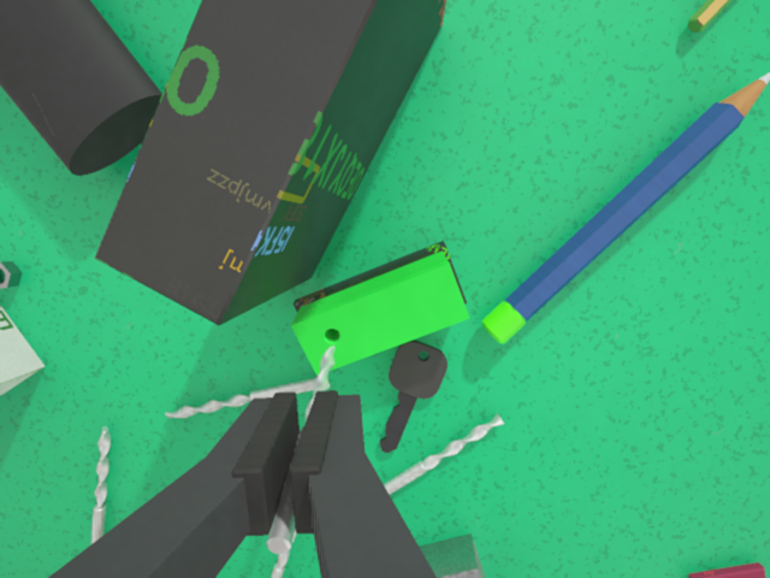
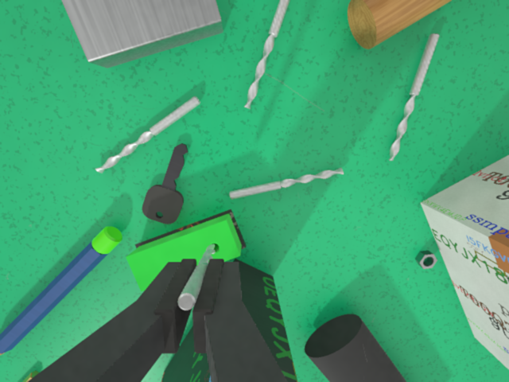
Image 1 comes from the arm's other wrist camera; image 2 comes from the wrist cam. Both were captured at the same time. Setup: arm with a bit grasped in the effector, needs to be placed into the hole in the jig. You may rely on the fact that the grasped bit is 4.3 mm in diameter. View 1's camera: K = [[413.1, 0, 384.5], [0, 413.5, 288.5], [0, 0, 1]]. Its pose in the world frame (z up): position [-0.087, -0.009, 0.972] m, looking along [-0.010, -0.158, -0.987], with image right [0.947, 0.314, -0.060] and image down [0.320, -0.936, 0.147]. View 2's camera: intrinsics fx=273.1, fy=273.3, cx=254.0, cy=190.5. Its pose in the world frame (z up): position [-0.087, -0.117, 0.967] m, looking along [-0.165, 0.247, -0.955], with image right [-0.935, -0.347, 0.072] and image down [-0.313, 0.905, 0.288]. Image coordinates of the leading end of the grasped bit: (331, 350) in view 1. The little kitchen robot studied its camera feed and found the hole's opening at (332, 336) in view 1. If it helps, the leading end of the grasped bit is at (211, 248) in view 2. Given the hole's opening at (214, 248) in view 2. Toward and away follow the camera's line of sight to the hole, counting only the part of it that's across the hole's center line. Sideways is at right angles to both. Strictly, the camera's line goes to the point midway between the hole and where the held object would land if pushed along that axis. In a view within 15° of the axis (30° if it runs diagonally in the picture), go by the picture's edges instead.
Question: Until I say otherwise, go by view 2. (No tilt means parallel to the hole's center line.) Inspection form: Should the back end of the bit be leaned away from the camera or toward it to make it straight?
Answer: The back end should be leaned 7° away from the camera.
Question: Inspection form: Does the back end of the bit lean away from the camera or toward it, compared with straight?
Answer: The back end leans 7° toward the camera.
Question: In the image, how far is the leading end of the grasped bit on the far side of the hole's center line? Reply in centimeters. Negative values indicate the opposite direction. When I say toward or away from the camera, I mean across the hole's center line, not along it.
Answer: -0.18
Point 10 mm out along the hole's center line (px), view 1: (328, 350)
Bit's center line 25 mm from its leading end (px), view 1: (316, 404)
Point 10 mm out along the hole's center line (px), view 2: (211, 254)
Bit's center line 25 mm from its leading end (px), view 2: (205, 262)
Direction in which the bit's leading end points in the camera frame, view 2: [-0.05, -0.01, 1.00]
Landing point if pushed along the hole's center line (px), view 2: (213, 244)
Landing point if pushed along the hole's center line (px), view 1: (333, 341)
